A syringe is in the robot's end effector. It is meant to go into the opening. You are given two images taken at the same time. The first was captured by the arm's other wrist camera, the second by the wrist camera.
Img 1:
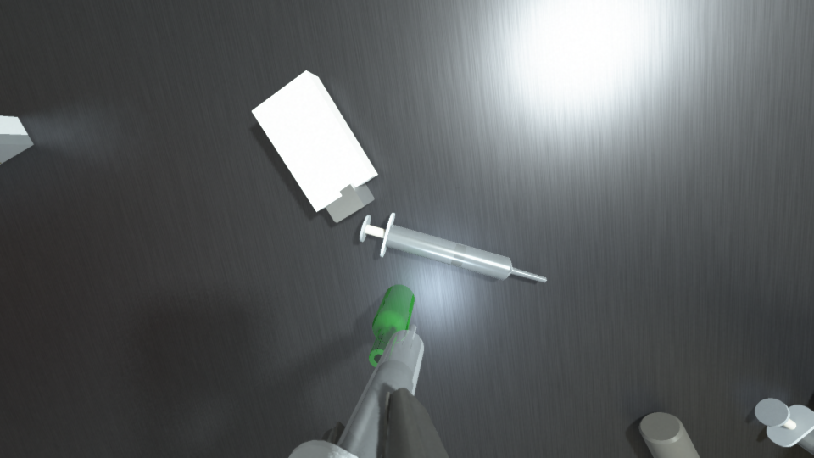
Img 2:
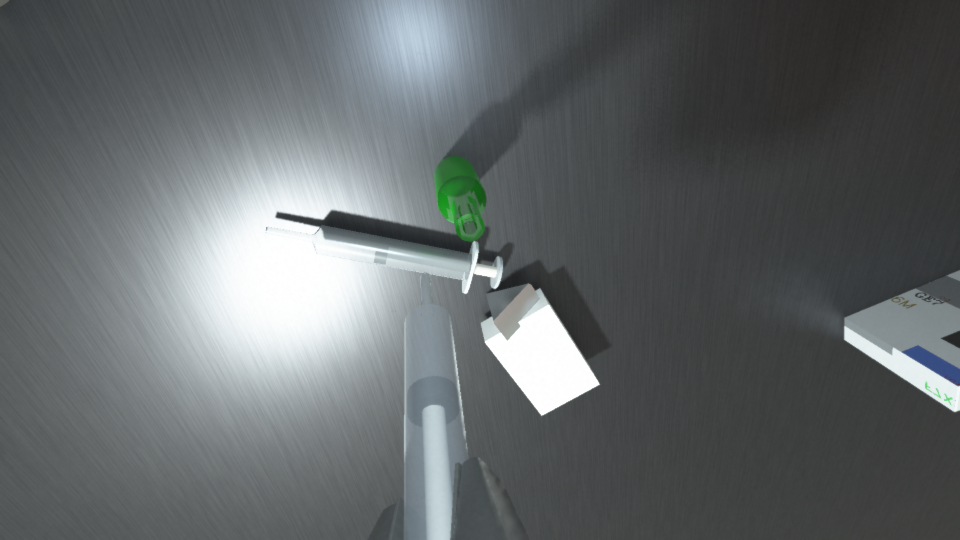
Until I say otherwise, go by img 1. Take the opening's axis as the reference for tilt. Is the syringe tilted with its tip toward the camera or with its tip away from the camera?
It's tilted 9° with its tip away from the camera.
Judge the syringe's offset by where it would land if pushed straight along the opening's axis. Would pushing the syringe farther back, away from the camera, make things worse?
No
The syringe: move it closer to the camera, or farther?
Farther
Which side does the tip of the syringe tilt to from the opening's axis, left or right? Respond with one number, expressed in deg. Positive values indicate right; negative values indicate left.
3
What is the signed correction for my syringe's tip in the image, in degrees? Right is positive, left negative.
-3°
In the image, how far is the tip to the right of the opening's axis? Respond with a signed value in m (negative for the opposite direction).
0.012
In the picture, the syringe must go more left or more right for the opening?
More left
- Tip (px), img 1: [413, 327]
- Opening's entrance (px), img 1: [379, 358]
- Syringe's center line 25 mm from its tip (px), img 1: [405, 347]
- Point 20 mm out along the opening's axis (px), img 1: [370, 384]
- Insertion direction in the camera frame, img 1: [0.12, -0.21, 0.97]
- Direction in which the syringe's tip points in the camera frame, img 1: [0.14, -0.05, 0.99]
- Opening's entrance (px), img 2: [470, 227]
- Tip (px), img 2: [425, 276]
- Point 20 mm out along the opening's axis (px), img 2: [476, 250]
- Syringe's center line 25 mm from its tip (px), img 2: [428, 322]
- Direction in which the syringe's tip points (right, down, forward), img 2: [-0.14, -0.57, 0.81]
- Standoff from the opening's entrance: 0.000 m
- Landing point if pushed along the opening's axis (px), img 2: [425, 275]
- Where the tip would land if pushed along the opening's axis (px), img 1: [413, 327]
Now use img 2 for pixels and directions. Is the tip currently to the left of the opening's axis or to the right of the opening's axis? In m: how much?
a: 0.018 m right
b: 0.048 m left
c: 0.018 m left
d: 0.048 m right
c
